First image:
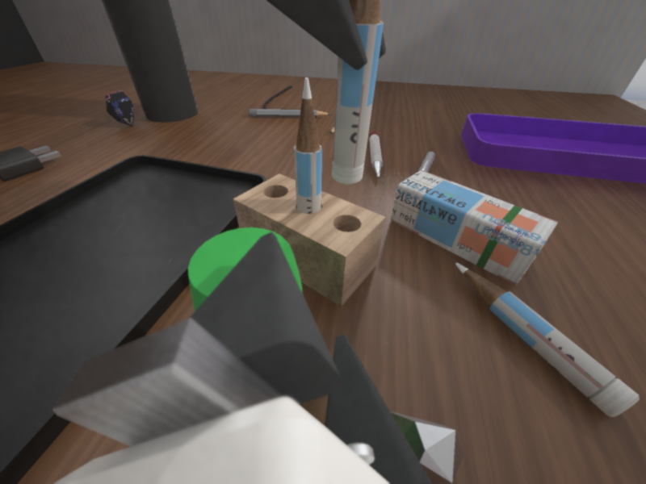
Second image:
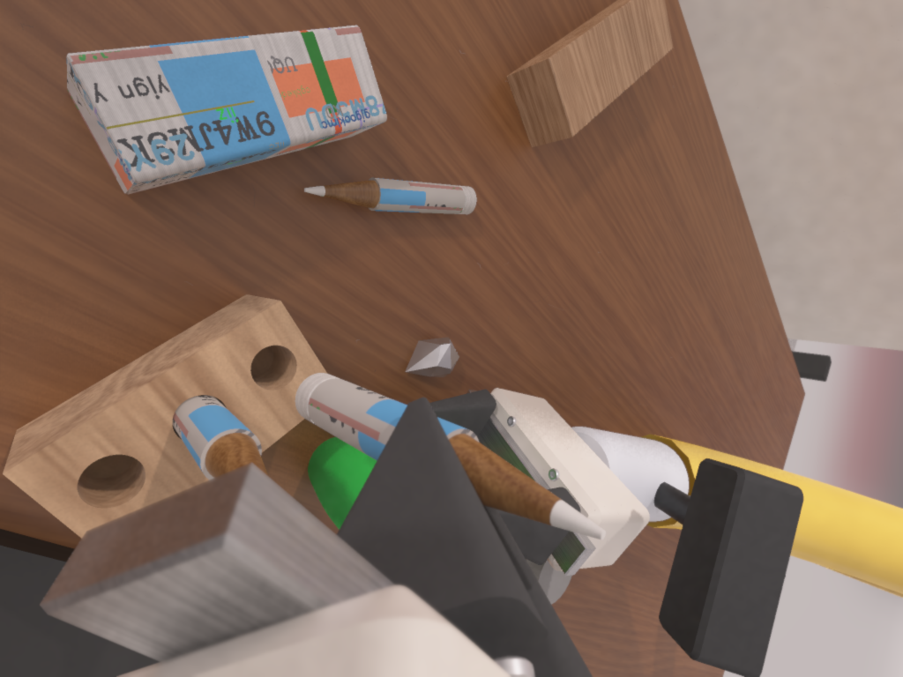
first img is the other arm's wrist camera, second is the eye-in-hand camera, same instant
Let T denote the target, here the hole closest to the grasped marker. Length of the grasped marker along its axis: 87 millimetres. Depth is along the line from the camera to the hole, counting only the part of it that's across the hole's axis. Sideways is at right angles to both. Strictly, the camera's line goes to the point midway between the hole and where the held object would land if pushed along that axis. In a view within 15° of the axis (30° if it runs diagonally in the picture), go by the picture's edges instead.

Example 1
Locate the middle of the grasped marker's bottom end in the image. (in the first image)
(346, 177)

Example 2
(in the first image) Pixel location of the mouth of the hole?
(347, 223)

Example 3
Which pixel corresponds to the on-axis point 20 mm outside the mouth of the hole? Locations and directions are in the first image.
(349, 190)

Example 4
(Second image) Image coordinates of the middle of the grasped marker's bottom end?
(317, 396)

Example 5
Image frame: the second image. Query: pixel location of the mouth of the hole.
(274, 367)

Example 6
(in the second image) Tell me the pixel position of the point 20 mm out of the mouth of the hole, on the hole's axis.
(298, 379)

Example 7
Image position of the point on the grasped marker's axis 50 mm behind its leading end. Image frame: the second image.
(432, 452)

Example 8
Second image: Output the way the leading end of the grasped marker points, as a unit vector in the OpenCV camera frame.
[-0.69, -0.14, 0.71]

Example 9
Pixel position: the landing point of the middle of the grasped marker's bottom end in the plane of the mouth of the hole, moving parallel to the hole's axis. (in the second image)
(281, 376)

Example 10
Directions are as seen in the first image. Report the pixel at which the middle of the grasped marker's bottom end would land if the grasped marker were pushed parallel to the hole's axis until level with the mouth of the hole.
(343, 226)

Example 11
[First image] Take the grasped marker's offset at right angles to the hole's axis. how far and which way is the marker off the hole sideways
1.9 mm left

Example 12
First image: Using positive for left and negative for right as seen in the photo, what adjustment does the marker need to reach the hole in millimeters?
-1.9 mm

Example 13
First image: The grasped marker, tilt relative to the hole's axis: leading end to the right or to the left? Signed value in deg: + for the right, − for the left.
-1

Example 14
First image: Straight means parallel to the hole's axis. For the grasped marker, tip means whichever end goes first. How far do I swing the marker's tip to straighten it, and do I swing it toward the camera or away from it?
3°, toward the camera

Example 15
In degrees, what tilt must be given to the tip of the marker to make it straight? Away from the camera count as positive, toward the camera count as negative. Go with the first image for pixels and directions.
-3°

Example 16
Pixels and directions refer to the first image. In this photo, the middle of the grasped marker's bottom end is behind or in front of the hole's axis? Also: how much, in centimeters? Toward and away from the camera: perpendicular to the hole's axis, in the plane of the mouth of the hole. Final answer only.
In front, 0.33 cm

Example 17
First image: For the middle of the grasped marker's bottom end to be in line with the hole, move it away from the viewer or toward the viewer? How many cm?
Away, 0.33 cm

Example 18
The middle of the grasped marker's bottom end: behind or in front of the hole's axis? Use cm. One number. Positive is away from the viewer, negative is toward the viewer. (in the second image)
0.35
